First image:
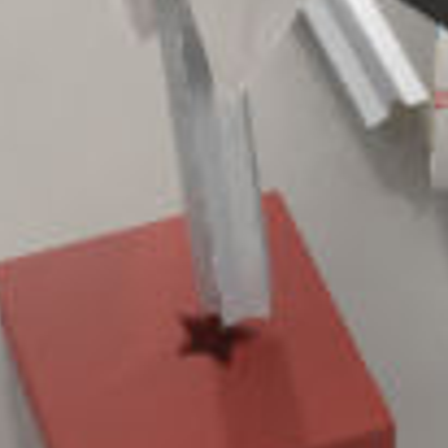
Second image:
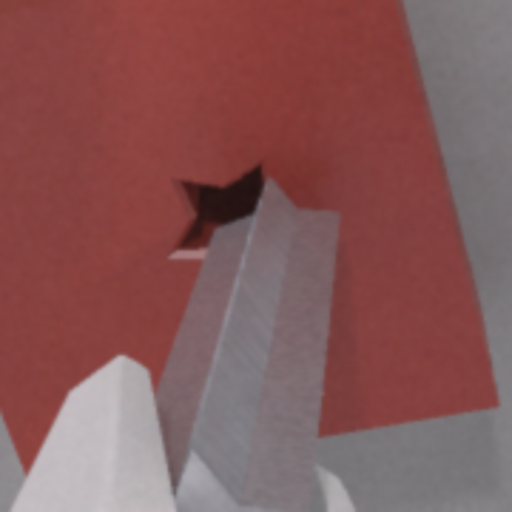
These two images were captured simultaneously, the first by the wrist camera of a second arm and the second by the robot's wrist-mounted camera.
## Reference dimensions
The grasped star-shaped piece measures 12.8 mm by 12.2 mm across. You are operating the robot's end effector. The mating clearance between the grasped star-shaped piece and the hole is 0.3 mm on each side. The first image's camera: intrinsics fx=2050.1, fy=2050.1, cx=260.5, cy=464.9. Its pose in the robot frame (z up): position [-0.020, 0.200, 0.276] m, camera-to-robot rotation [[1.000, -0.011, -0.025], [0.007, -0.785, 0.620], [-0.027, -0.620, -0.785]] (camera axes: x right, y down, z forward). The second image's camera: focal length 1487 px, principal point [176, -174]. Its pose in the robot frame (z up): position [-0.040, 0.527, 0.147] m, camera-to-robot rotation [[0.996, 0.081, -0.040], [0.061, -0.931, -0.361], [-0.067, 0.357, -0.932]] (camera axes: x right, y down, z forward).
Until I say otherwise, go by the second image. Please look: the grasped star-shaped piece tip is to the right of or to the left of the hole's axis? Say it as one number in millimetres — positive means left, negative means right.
-5
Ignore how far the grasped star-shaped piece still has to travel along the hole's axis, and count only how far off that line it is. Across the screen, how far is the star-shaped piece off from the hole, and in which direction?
5 mm to the right
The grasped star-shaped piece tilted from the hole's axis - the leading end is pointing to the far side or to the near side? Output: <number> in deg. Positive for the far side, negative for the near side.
18
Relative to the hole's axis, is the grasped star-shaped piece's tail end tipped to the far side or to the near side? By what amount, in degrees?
18° to the near side
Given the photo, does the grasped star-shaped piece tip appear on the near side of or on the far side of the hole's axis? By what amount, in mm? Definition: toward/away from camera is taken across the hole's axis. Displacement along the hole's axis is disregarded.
1 mm to the near side
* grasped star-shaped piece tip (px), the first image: [240, 307]
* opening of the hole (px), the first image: [213, 333]
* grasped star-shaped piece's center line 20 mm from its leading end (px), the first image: [225, 201]
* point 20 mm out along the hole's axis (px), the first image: [208, 251]
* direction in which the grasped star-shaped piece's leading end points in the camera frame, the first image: [0.12, 0.83, 0.55]
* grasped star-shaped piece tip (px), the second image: [280, 240]
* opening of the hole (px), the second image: [235, 223]
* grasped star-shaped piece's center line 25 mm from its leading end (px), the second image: [260, 336]
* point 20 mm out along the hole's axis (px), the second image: [228, 355]
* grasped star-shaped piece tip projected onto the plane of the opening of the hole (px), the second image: [281, 213]
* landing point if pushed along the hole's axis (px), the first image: [241, 325]
